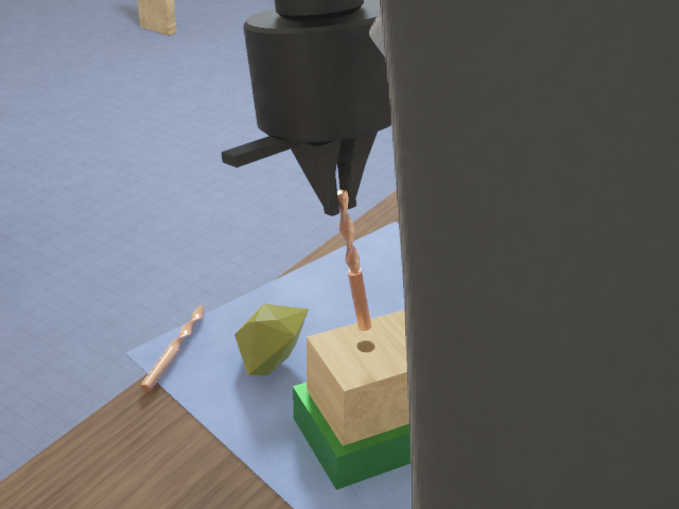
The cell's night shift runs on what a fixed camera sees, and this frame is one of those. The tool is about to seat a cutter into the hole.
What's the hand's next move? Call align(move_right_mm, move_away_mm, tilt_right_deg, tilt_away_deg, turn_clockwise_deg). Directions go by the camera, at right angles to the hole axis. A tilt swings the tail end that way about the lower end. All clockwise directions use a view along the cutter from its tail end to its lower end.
align(1.0, 1.4, 11, 1, 0)
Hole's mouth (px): (366, 346)
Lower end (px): (365, 327)
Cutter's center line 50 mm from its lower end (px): (352, 259)
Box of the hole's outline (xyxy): [357, 340, 374, 352]
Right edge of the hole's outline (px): (374, 346)
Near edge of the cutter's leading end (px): (365, 331)
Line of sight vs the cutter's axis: 51.7 degrees
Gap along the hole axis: 15.6 mm
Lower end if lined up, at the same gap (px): (367, 326)
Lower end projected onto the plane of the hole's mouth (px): (364, 347)
